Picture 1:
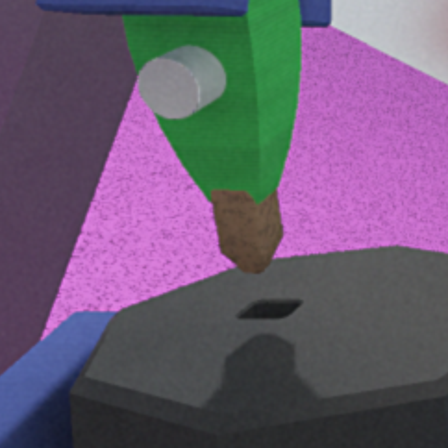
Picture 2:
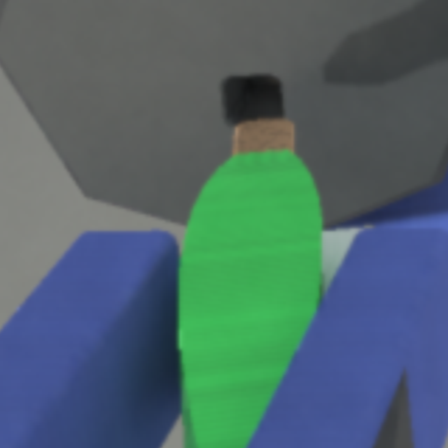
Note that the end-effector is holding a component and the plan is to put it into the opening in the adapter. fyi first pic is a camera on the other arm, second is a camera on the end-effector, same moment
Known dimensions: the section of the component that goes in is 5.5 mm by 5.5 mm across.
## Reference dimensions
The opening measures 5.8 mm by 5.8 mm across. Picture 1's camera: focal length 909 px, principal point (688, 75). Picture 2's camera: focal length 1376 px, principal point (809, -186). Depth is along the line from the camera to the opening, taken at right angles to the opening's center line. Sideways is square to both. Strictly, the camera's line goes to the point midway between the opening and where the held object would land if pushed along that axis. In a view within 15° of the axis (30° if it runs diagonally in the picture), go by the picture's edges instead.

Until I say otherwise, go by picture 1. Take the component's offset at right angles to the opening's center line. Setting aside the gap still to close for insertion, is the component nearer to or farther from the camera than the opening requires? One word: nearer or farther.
nearer
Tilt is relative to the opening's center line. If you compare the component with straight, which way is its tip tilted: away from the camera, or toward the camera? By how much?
Away from the camera, 10.1 degrees
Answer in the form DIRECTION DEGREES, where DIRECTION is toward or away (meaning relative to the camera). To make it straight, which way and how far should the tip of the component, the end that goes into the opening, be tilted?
toward 10.1
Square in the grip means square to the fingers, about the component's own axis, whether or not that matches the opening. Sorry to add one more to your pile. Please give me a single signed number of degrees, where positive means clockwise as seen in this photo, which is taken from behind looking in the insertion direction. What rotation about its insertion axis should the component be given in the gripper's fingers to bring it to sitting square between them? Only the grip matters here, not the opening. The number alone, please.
-5.6
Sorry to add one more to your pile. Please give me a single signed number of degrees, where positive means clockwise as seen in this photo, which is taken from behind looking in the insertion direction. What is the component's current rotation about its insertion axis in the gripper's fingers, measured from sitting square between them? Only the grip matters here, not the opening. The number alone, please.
5.6
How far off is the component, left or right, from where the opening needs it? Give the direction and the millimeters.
1 mm left
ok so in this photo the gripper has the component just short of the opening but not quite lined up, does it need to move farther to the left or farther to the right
farther to the right
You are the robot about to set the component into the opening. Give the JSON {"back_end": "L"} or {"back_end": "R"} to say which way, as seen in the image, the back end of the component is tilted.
{"back_end": "L"}
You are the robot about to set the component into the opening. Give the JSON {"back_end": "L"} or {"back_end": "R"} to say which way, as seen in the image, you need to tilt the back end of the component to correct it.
{"back_end": "R"}
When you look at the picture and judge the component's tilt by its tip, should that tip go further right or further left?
The tip should go further left.
